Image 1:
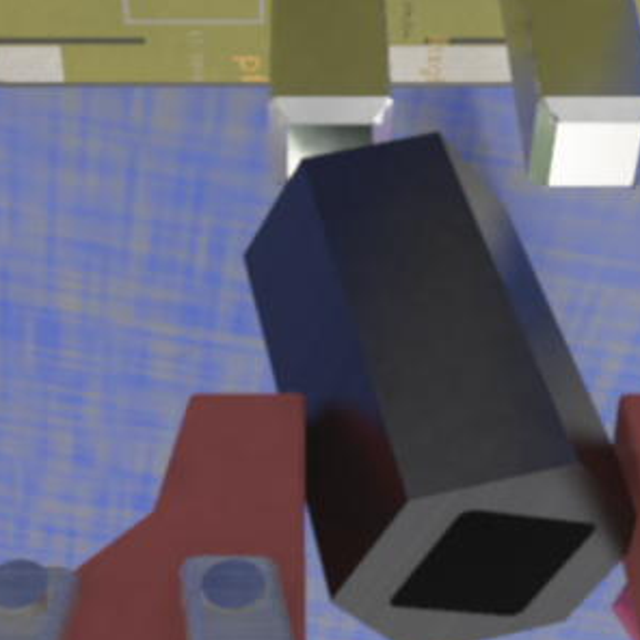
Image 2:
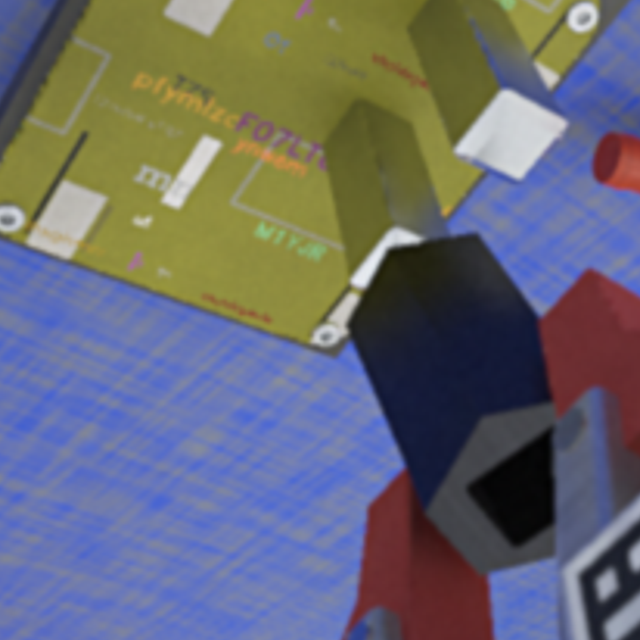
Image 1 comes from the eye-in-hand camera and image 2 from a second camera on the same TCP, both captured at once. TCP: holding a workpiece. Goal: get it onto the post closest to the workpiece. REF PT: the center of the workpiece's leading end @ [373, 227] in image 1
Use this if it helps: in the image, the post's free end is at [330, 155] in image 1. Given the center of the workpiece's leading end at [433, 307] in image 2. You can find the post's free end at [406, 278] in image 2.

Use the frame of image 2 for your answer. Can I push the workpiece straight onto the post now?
Not yet. Swing the workpiece's back end 8° to the left and 9° away from the viewer, pivoting on its leading end. Roll it 26° anticlockwise, as seen from its back end. Move the workpiece 2.6 mm to the left and 3.2 mm away from the viewer. Then slide it straight on.
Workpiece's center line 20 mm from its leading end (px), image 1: [428, 384]
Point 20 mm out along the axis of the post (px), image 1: [333, 301]
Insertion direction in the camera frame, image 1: [0.00, -0.67, 0.74]
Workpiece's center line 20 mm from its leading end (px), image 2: [480, 389]
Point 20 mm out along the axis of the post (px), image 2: [432, 373]
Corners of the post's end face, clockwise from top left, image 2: [398, 242], [452, 266], [414, 312], [359, 290]
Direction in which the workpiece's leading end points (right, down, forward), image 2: [-0.28, -0.42, 0.87]
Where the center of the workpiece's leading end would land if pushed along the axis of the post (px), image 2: [418, 258]
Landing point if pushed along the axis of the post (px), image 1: [369, 151]

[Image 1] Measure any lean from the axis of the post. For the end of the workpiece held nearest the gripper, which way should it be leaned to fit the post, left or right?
left

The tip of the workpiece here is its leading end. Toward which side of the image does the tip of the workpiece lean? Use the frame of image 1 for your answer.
Left
